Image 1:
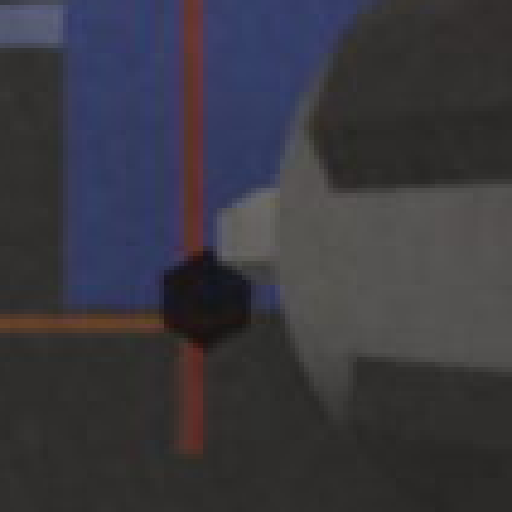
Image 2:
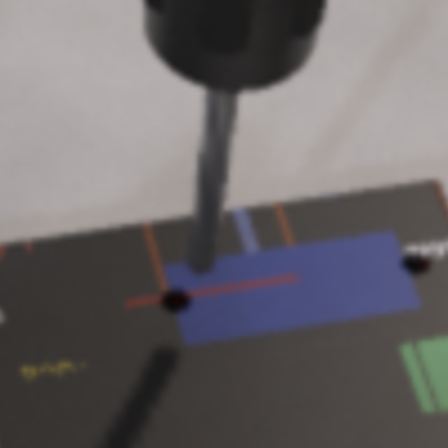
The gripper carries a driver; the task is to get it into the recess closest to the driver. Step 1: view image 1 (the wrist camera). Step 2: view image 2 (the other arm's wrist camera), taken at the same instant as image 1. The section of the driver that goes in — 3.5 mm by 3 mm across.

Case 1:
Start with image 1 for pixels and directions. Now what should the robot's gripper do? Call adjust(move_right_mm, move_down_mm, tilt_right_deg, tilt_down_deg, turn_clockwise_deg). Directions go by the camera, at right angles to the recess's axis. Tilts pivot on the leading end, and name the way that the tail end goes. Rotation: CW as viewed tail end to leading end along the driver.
adjust(-1.6, 2.4, -9, 0, 0)
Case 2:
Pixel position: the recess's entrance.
(207, 300)
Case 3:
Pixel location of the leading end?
(258, 237)
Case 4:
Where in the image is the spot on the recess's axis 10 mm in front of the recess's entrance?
(217, 305)
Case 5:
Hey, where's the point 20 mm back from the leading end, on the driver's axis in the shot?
(381, 235)
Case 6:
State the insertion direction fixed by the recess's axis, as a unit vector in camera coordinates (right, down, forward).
[0.02, 0.00, 1.00]
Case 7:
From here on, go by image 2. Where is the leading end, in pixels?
(201, 264)
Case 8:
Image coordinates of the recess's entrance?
(175, 301)
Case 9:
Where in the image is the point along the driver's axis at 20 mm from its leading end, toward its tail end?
(213, 164)
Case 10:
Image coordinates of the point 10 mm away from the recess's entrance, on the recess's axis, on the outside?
(177, 244)
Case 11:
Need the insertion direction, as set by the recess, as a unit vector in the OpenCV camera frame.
[-0.07, 0.65, 0.76]
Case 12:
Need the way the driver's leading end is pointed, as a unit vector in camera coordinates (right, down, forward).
[-0.11, 0.52, 0.84]
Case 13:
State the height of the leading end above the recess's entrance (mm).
7.9 mm
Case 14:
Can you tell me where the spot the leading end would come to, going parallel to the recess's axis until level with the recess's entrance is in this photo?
(199, 307)
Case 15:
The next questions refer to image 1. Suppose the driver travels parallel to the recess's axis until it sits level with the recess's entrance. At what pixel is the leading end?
(248, 237)
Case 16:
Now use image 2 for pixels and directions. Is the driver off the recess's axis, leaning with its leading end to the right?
no
